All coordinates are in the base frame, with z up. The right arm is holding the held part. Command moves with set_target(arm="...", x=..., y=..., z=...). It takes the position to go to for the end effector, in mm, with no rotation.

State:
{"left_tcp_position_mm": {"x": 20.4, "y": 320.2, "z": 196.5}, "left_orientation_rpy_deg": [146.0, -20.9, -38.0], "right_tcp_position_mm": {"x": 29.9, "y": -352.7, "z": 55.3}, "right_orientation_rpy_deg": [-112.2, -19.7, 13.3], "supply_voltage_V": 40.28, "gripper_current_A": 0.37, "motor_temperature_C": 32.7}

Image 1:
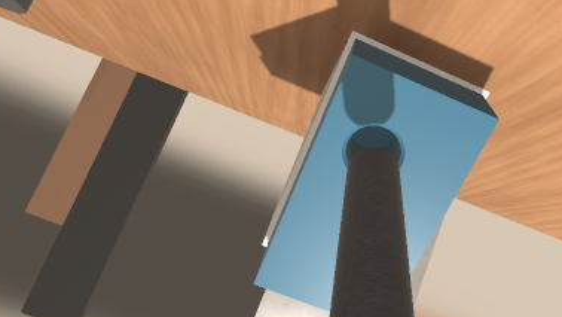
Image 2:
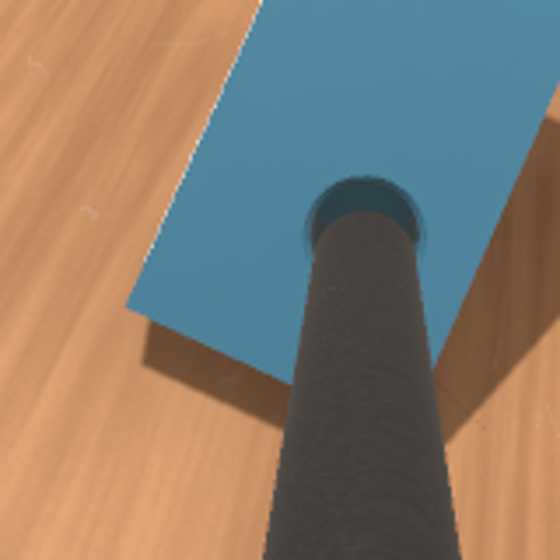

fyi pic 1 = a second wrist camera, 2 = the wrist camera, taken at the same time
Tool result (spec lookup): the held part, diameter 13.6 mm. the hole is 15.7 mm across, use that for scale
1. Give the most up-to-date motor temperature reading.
32.7 C

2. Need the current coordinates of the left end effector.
{"x": 20.4, "y": 320.2, "z": 196.5}

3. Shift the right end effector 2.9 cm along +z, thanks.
set_target(arm="right", x=29.9, y=-352.7, z=84.3)
